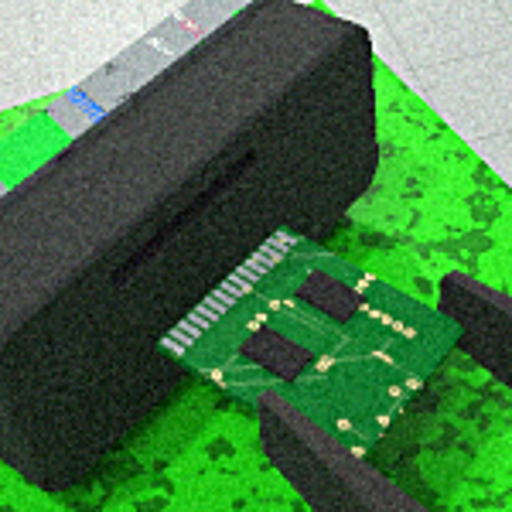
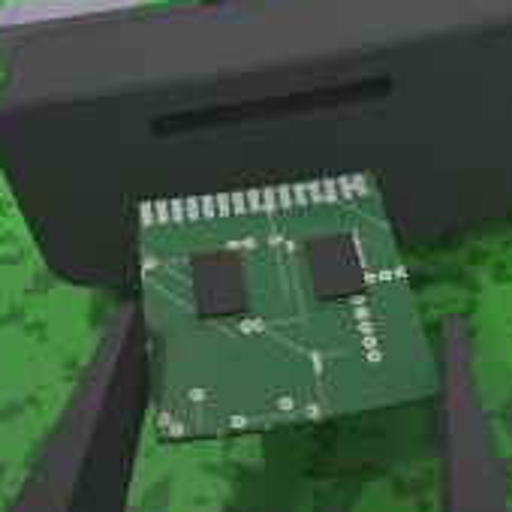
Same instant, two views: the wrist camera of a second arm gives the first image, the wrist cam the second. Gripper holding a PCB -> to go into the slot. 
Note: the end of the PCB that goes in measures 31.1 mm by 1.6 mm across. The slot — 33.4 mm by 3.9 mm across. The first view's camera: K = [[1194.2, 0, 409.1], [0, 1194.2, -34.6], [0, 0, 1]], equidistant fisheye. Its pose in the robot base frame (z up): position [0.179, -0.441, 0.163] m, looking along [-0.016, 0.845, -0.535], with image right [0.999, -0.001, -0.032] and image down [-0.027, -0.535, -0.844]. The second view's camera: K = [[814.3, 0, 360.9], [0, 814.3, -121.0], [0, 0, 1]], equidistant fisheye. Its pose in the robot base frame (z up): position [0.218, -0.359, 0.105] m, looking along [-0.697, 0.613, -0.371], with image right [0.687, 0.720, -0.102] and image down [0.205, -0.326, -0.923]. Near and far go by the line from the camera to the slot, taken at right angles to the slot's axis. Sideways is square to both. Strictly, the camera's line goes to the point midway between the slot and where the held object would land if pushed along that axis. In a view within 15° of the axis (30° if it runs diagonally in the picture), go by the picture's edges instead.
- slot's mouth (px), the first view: (188, 216)
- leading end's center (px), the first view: (221, 284)
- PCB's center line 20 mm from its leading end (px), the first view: (332, 350)
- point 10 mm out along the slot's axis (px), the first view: (238, 242)
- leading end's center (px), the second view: (255, 191)
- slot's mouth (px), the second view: (271, 110)
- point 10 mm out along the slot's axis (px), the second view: (279, 156)
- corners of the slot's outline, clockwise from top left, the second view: (149, 118), (390, 76), (392, 98), (155, 140)
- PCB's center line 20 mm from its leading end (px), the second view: (280, 319)
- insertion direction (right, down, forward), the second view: [-0.19, -0.35, 0.92]
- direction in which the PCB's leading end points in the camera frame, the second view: [-0.23, -0.49, 0.84]
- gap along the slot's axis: 9 mm
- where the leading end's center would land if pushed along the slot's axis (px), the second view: (250, 149)
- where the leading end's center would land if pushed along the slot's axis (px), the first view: (177, 260)
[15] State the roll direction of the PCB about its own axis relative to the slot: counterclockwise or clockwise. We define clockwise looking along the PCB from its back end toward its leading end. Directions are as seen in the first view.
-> clockwise
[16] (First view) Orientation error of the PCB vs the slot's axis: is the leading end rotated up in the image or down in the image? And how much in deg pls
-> 4° up
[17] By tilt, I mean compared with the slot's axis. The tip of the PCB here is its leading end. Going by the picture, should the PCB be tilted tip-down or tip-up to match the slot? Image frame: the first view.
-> tip-down
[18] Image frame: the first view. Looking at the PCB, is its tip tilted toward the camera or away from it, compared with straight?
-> toward
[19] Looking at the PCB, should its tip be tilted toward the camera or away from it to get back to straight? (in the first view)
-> away
